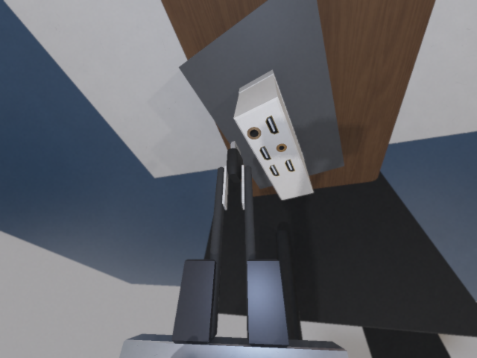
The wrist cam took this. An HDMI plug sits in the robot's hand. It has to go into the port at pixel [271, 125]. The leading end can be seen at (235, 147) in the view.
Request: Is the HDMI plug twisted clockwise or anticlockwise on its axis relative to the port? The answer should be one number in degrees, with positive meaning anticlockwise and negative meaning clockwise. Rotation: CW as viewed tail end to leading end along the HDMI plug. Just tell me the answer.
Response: -9.2
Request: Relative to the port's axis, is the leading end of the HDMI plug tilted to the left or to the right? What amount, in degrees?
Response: 4.4 deg left
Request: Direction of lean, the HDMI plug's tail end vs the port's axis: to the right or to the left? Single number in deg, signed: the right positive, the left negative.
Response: +4.4
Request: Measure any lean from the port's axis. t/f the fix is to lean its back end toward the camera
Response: true
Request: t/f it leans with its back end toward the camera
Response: false
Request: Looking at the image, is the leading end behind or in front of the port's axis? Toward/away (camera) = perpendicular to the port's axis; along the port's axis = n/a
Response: behind
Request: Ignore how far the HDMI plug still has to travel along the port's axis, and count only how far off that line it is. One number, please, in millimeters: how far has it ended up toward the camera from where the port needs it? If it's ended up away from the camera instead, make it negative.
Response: -19.4 mm
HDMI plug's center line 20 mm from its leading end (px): (235, 166)
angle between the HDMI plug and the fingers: 0.0 deg
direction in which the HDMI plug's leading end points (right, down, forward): [0.01, -0.82, 0.57]
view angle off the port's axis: 29.0 deg
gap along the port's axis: 1.5 mm
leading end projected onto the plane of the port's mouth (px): (235, 146)
